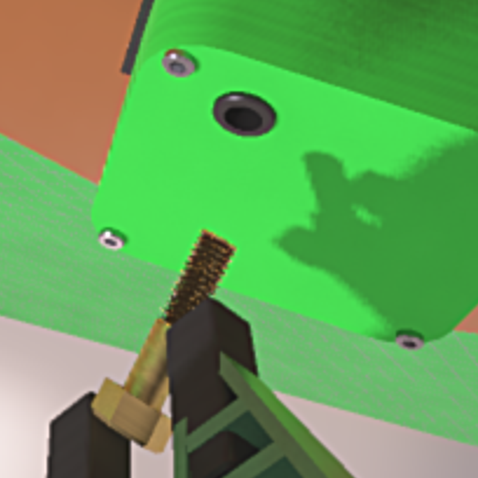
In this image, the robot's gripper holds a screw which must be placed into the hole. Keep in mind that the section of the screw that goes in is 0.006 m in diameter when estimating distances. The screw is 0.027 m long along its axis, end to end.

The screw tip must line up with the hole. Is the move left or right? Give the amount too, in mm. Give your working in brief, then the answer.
Leading end at (219, 238), hole at (243, 118)
Gap along the axis ≈ 22.2 mm
Pushed straight in, it lands at (241, 112)
Its miss has a component of 2.4 px left
Scale that way ≈ 6.37 px/mm
Offset = 2.4 / 6.37 = 0.4 mm
Answer: right, 0.4 mm
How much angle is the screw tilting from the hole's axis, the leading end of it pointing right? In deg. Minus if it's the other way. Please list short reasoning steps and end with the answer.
Leading end at (219, 238)
20 mm back along its center line: (151, 377)
If it were straight, that would be at (194, 382)
The difference has a component of 43.8 px left
At about 7.82 px/mm, that's 43.8 / 7.82 = 5.6 mm
Its rear end leans asin(5.6 / 20) = 16° that way, so its leading end points right
Answer: 16
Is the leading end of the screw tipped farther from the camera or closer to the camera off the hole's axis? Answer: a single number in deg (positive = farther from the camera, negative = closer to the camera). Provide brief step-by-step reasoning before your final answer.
If it were straight, the screw would be seen about 60° from end-on
It's seen about 83° from end-on
Its rear end leans 83 - 60 = 23° farther from the camera, so its leading end points closer to the camera
Answer: -23
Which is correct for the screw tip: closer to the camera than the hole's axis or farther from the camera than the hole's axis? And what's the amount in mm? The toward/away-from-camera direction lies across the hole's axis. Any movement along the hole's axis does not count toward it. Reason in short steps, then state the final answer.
Leading end at (219, 238), hole at (243, 118)
Gap along the axis ≈ 22.2 mm
Pushed straight in, it lands at (241, 112)
Its miss has a component of 6.4 px closer to the camera
Scale that way ≈ 3.84 px/mm
Offset = 6.4 / 3.84 = 1.7 mm
Answer: closer, 1.7 mm
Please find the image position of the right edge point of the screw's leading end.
(238, 249)
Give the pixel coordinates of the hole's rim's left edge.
(223, 114)
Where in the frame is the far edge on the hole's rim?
(241, 130)
